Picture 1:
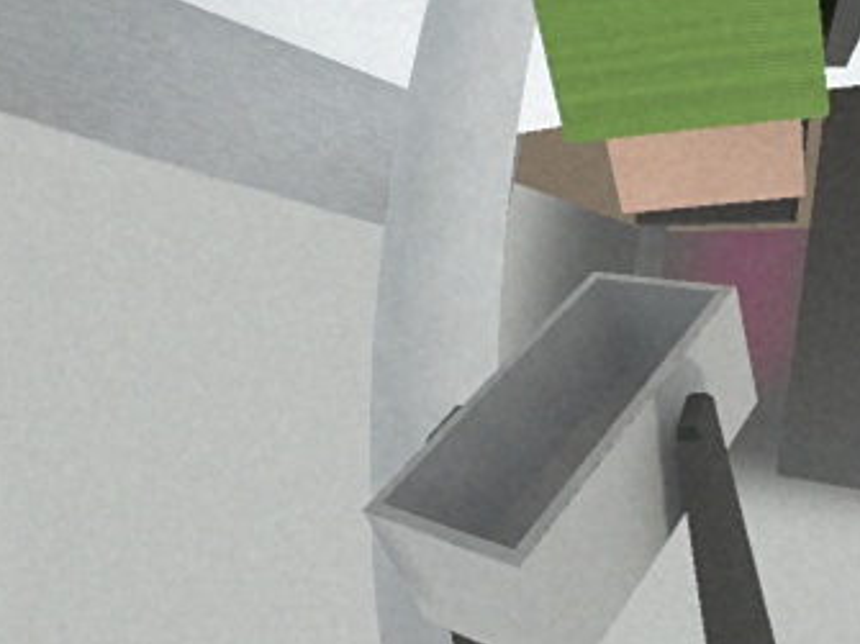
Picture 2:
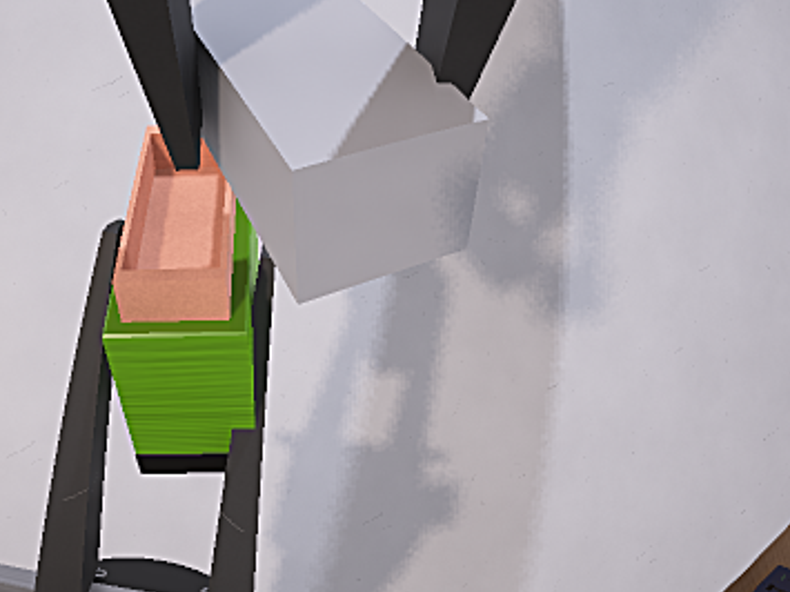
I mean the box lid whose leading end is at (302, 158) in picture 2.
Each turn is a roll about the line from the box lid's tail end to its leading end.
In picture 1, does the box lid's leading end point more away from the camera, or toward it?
Toward

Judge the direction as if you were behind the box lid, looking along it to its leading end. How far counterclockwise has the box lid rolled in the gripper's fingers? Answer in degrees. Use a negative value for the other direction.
21.6

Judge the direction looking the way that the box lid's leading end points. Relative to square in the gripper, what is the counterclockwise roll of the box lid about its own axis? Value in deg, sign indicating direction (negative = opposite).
21.6
